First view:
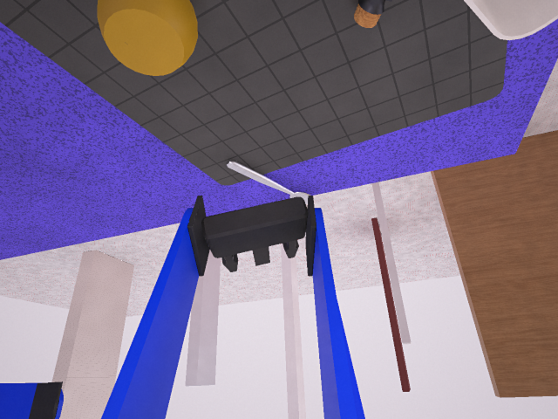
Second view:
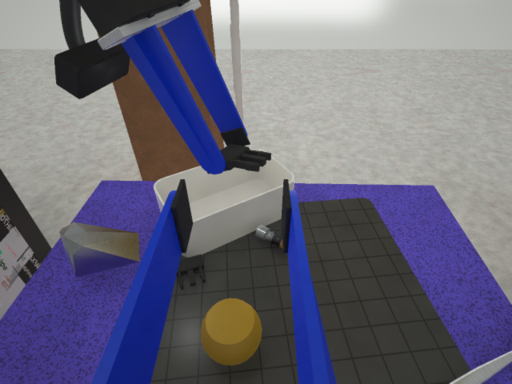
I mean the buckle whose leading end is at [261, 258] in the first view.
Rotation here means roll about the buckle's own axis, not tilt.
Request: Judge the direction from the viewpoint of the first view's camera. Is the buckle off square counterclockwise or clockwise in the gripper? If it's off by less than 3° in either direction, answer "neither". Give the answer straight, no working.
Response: counterclockwise
